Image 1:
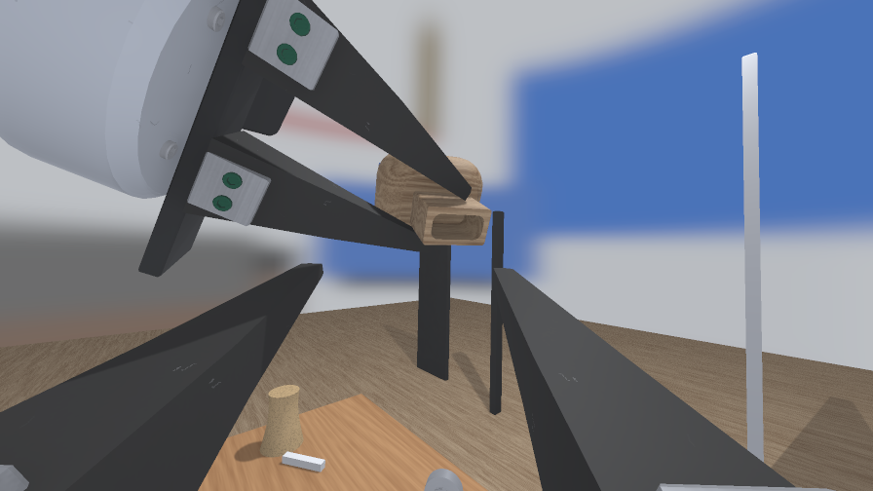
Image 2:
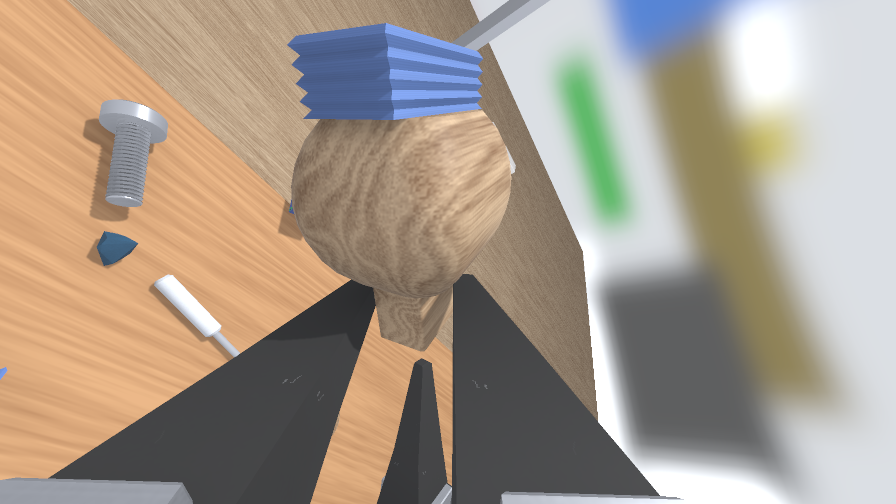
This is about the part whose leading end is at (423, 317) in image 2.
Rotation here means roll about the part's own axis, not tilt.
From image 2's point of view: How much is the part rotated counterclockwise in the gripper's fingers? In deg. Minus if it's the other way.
-25

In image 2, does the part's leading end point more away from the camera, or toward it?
away

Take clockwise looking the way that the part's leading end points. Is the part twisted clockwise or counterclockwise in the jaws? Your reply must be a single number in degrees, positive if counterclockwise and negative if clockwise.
-25

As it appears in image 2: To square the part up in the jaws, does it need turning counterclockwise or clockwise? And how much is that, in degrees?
counterclockwise, 25°
